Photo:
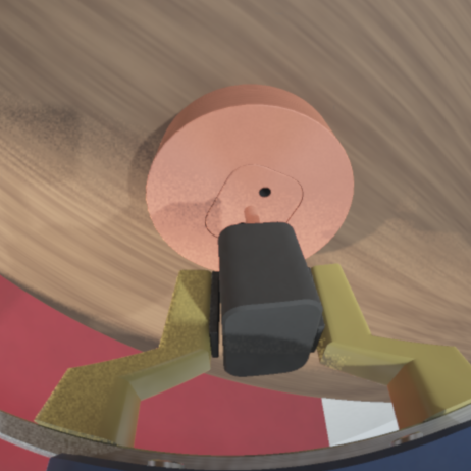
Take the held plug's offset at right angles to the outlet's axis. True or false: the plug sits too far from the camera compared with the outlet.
False

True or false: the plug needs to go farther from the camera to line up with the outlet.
True

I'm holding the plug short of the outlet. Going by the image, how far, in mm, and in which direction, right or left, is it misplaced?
2.0 mm, left

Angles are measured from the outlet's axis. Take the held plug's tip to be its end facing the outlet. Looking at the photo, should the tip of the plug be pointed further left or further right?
It should be pointed further right.

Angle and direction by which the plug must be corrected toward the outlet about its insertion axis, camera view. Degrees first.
26° clockwise

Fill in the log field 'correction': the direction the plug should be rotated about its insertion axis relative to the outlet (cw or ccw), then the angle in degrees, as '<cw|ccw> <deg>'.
cw 26

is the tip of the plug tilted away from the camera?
yes
